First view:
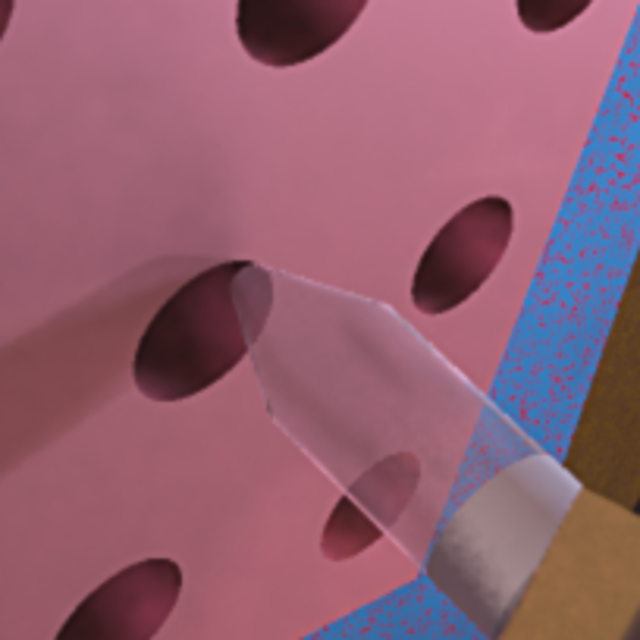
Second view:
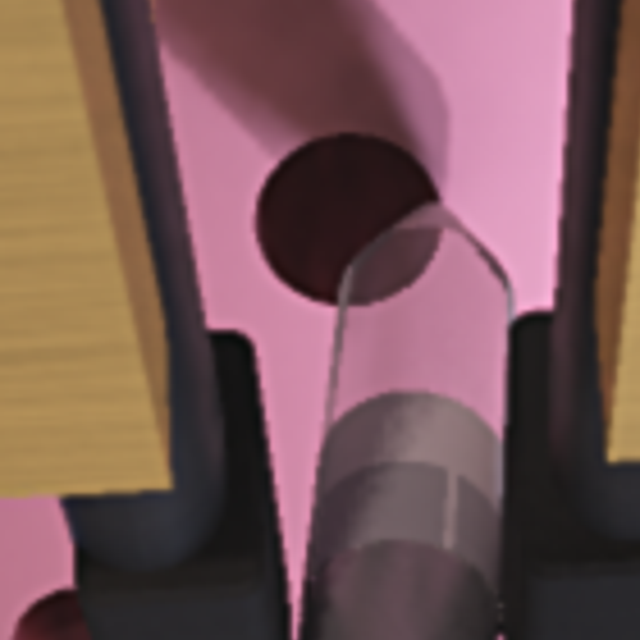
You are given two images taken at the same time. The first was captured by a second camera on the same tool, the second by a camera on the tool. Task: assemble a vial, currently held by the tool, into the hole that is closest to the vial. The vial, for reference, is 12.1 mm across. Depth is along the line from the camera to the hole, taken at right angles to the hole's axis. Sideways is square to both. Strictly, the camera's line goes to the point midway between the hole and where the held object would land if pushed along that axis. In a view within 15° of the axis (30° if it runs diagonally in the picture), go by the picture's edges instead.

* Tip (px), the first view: (246, 279)
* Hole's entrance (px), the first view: (205, 331)
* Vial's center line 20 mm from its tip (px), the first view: (411, 439)
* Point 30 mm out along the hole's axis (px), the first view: (477, 546)
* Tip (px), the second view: (434, 223)
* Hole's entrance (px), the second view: (348, 222)
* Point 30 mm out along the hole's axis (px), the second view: (360, 491)
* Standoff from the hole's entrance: 2 mm
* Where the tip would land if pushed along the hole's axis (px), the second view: (433, 208)
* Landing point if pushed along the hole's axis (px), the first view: (231, 267)

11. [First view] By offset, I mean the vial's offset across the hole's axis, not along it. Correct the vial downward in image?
Yes

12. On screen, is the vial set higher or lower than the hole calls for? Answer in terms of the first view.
higher

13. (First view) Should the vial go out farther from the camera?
Yes
